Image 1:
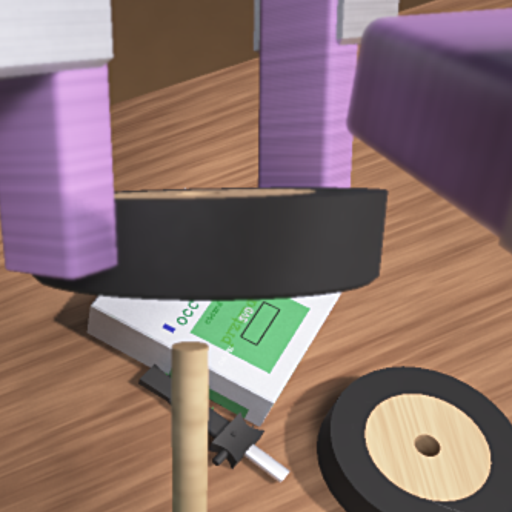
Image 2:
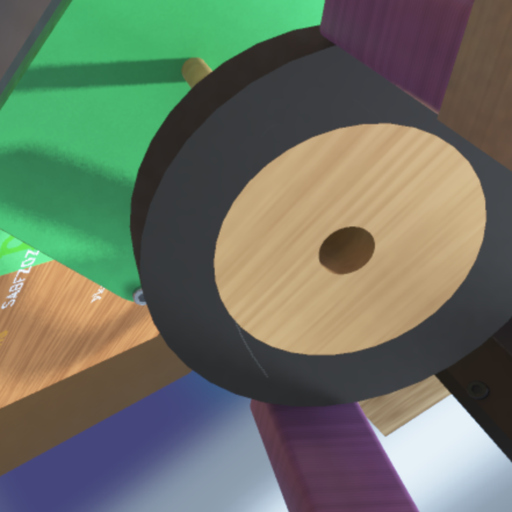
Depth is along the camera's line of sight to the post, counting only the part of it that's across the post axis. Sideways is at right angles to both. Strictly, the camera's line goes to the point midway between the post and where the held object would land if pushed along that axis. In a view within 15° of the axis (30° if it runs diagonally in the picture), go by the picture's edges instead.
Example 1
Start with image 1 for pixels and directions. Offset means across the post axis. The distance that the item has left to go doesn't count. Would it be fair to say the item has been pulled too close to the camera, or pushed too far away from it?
pulled
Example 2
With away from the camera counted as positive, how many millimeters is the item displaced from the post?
-2.1 mm
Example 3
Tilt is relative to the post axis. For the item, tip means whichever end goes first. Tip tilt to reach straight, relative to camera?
3° away from the camera.
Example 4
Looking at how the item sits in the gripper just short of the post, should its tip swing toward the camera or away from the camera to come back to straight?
Its tip should swing 3° away from the camera.
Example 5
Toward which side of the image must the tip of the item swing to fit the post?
Right
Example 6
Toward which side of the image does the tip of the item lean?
Left
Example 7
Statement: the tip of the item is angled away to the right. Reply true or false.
false
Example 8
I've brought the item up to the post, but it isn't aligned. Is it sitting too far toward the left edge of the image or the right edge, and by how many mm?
The right edge, 1.0 mm
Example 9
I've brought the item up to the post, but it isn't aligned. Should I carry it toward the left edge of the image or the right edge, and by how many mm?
The left edge, 1.0 mm
